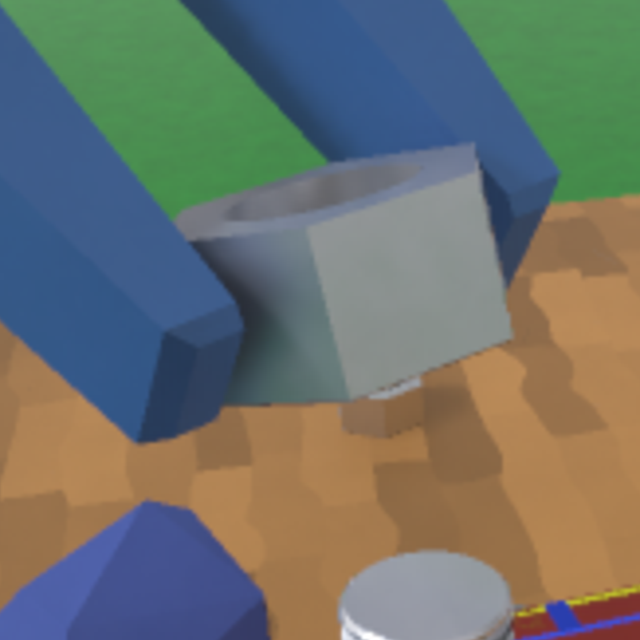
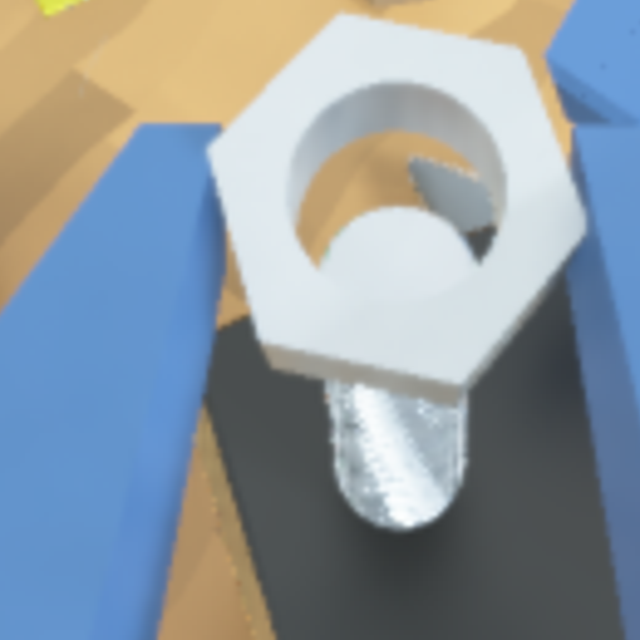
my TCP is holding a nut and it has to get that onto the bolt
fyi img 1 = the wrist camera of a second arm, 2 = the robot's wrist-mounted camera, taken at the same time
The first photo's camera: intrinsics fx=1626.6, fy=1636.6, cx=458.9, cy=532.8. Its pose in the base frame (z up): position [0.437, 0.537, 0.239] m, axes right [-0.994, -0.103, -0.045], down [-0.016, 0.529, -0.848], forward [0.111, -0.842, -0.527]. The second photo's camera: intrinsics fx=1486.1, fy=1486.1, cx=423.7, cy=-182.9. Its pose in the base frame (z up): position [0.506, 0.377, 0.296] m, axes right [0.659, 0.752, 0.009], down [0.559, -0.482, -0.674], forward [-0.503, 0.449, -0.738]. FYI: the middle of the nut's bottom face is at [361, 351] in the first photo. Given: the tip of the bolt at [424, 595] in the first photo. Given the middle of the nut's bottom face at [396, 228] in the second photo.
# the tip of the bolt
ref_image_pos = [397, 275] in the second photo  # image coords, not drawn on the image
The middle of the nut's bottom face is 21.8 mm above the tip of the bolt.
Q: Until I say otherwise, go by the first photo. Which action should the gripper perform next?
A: Tilt the nut's top 9 degrees to the right and 11 degrees nearer to the camera, pivoting on its lower end. Move the nut 4 mm to the right and 5 mm nearer to the camera. Then guide it straight on.
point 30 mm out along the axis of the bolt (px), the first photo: [403, 279]
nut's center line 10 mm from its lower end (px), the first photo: [332, 235]
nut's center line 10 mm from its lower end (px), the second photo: [396, 199]
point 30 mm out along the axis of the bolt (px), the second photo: [396, 113]
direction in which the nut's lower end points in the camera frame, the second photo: [-0.02, 0.47, 0.88]
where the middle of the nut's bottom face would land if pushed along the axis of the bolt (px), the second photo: [397, 337]
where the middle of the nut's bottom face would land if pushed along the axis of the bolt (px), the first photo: [379, 569]
